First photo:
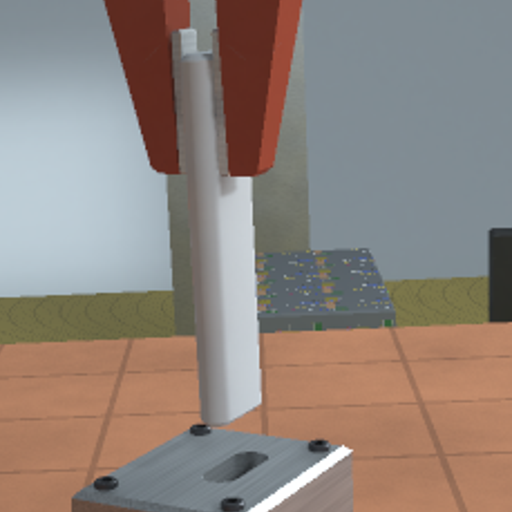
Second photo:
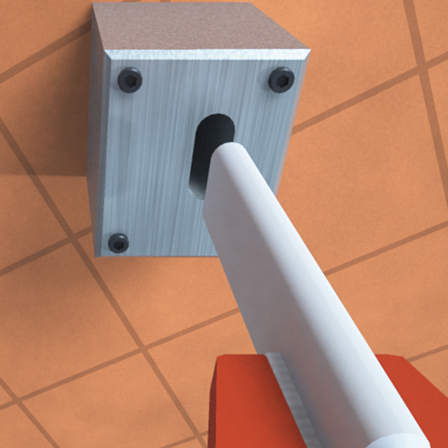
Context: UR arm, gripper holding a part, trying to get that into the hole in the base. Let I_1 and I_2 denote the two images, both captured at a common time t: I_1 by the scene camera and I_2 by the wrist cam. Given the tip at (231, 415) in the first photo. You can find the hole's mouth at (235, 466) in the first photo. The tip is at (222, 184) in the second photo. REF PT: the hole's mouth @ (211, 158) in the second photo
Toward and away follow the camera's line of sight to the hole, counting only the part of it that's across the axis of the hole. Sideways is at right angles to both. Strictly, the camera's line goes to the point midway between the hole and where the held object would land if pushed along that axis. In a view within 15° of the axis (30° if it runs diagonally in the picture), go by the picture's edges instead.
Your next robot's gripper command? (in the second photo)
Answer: It's lined up and straight, so guide it straight in.

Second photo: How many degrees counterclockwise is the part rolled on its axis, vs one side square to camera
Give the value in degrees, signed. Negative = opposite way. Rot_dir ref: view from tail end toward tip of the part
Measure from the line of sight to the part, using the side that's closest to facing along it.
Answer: -32
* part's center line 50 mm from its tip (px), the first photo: (219, 187)
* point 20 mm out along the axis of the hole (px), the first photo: (231, 379)
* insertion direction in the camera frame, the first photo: [0.05, 0.96, 0.26]
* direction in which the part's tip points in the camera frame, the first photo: [0.05, 0.96, 0.26]
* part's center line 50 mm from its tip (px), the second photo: (298, 337)
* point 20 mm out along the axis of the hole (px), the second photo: (232, 199)
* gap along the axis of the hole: 12 mm
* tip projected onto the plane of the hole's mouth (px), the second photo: (210, 160)
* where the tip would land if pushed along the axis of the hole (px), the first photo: (234, 467)
